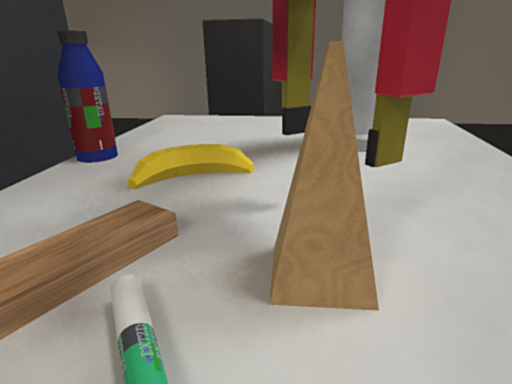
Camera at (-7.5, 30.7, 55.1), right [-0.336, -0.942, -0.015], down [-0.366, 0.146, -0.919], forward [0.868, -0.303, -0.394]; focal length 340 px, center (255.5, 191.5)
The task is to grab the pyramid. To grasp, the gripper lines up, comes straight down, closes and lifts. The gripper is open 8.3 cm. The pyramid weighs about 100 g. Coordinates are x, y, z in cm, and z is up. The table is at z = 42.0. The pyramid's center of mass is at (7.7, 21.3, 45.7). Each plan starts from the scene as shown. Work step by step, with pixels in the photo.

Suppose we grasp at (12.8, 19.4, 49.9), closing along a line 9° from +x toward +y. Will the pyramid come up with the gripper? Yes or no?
Open fingertips: (280, 118) and (357, 142)
Their height above the table: 7.9 cm
Way in: a finger hits the pyramid at (347, 118).
Answer: No

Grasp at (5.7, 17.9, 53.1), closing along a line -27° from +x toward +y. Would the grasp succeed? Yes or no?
Open fingertips: (451, 103) and (395, 81)
Their height above the table: 11.1 cm
Way in: clear.
Between the pads: nothing. They close 2.1 cm to the side of it.
Answer: No

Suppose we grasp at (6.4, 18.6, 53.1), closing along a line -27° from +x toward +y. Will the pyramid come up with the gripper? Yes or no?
Open fingertips: (423, 103) and (378, 81)
Their height above the table: 11.1 cm
Way in: clear.
Between the pads: nothing. They close 1.2 cm to the side of it.
Answer: No

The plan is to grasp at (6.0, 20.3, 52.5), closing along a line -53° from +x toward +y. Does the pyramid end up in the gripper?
Open fingertips: (337, 121) and (390, 95)
Their height above the table: 10.5 cm
Way in: clear.
The fingers overlap it by 0.9 cm from their tips.
They meet a corner or a slope.
That's too steep for friction to hold.
Answer: No.
